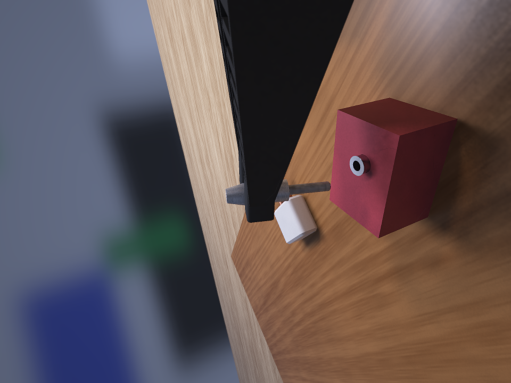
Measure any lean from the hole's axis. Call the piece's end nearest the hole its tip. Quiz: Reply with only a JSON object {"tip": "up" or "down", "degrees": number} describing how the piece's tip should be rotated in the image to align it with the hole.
{"tip": "up", "degrees": 12}
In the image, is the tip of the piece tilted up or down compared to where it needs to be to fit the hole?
down
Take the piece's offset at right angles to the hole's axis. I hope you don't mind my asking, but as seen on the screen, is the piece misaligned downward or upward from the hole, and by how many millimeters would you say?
Downward, 4.5 mm
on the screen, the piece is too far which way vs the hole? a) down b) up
a
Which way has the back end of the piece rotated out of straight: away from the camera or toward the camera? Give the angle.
Away from the camera, 13°
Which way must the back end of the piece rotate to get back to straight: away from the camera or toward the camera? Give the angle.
Toward the camera, 13°
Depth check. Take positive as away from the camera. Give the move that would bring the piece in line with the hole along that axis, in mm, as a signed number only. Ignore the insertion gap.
-3.7
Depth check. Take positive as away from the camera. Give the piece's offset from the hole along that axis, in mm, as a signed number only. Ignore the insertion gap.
+3.7
